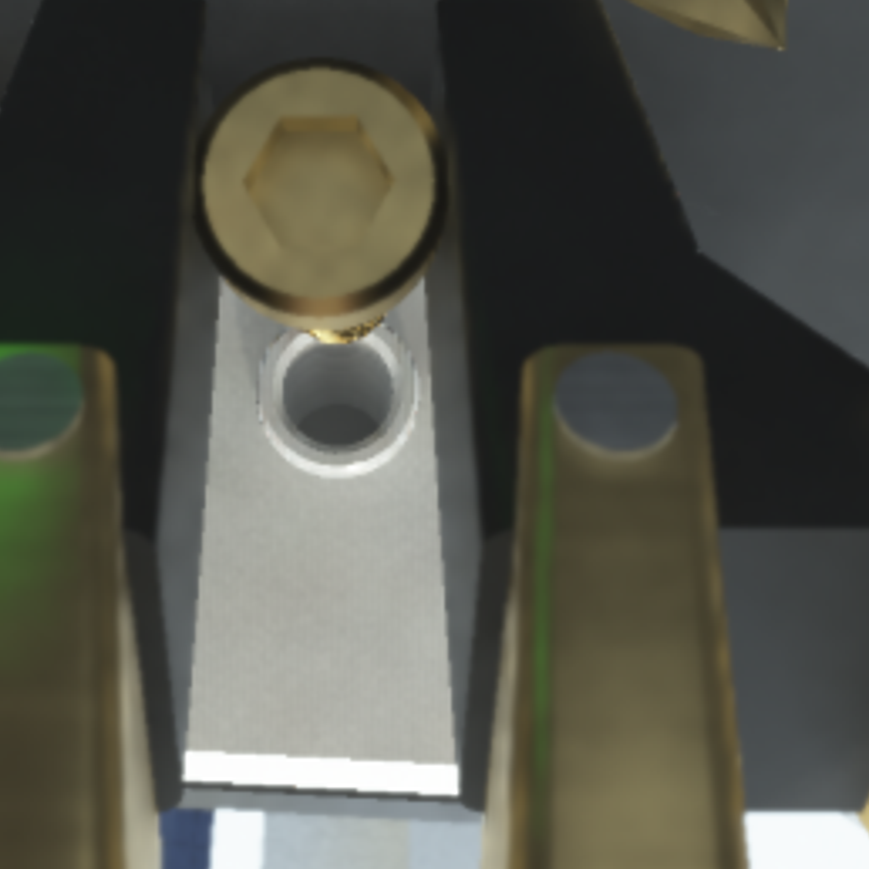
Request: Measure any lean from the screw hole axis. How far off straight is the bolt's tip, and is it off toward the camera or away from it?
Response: 12°, away from the camera

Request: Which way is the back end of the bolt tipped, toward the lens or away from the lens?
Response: Toward the lens

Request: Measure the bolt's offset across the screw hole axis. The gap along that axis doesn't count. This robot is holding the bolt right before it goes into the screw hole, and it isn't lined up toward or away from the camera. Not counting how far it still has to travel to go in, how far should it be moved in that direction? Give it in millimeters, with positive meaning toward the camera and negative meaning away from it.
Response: -0.9 mm
